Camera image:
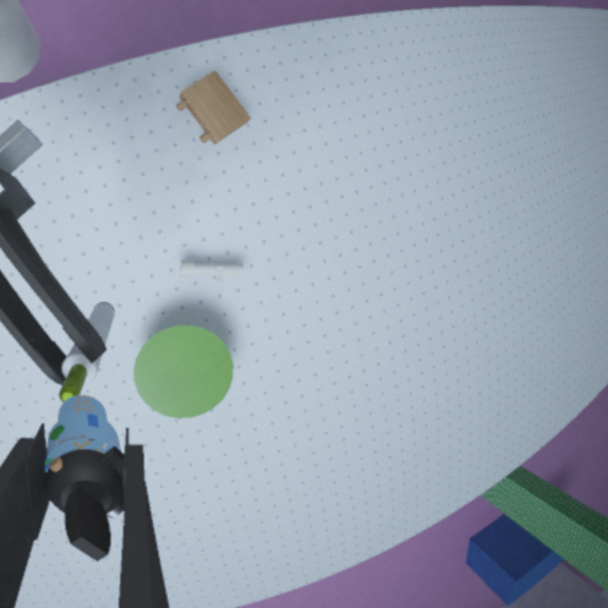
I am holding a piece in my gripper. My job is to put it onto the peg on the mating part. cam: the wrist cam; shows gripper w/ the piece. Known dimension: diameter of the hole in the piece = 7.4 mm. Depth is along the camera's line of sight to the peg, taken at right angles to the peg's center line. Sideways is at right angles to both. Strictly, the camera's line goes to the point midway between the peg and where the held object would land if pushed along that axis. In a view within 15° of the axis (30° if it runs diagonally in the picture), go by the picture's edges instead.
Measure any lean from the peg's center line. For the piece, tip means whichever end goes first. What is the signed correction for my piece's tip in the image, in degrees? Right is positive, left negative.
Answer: 8°
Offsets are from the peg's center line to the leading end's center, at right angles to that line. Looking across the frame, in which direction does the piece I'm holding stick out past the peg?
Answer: To the right.
